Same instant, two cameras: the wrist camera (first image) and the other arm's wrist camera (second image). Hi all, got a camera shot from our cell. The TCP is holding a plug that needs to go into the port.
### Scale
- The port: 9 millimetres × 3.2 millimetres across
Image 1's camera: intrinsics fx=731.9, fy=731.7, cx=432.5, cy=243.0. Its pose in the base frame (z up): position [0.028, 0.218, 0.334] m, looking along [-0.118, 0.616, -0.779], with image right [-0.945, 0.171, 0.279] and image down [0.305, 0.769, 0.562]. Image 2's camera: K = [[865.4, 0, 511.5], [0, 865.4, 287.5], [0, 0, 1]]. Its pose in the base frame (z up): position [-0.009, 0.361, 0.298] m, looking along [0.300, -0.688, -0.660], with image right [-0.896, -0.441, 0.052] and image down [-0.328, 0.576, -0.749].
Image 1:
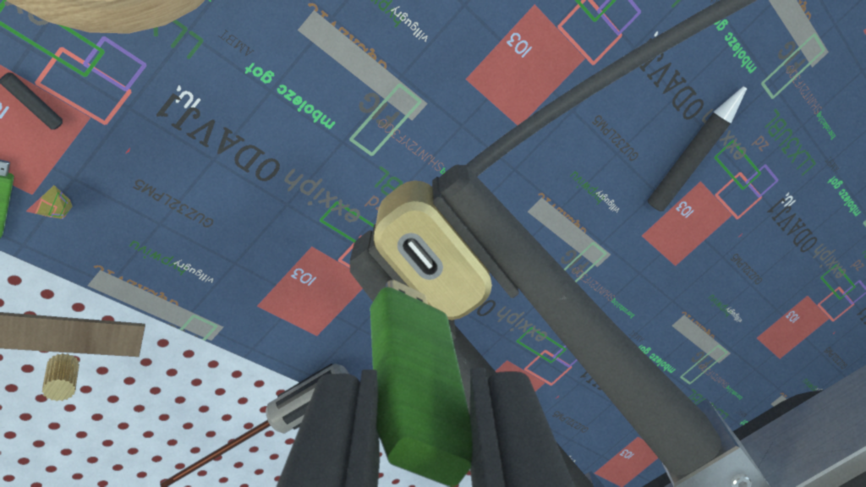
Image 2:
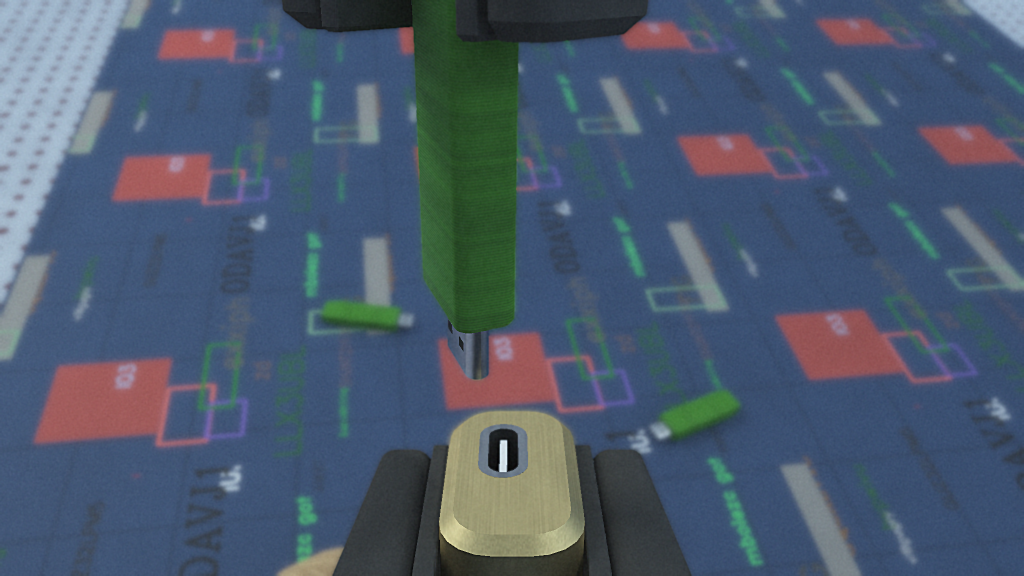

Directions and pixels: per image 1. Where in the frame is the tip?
(406, 292)
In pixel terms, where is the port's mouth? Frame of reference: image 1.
(420, 256)
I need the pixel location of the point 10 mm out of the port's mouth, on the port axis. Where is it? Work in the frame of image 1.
(420, 277)
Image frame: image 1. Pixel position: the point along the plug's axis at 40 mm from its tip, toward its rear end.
(426, 439)
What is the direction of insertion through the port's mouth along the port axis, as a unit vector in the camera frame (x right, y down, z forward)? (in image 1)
[-0.02, -0.35, 0.93]
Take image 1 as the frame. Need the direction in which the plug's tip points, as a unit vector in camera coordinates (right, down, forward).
[-0.10, -0.43, 0.90]
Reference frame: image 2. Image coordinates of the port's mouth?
(503, 449)
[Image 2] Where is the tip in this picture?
(467, 360)
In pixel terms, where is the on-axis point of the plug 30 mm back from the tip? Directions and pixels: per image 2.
(463, 70)
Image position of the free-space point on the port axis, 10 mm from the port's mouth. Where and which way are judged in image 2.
(503, 366)
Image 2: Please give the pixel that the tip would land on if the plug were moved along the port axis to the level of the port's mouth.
(469, 451)
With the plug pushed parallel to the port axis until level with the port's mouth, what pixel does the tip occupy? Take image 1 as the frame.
(407, 269)
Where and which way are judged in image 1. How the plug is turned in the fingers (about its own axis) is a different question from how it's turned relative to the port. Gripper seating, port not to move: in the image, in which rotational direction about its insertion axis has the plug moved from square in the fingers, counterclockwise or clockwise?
Clockwise
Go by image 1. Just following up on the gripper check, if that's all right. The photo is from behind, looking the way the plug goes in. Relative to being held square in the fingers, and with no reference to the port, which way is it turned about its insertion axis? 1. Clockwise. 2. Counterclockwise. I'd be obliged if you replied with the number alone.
1
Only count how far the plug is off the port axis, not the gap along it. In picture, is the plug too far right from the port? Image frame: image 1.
No
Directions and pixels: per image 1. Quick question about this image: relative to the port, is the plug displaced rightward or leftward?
It's displaced leftward.
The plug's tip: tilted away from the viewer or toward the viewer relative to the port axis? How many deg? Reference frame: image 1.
toward, 4.9°
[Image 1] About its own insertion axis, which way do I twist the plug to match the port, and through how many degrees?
Clockwise, through 21.2 degrees.
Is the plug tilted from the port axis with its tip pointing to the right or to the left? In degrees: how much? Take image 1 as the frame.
left, 4.9°
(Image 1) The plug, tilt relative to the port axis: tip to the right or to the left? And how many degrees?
left, 4.9°
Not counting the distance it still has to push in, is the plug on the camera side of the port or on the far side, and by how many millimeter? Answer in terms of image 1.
On the far side, 2.7 mm.
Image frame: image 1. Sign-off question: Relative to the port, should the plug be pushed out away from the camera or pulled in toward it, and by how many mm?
In toward the camera, 2.7 mm
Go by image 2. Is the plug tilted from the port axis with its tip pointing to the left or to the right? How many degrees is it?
left, 0.4°
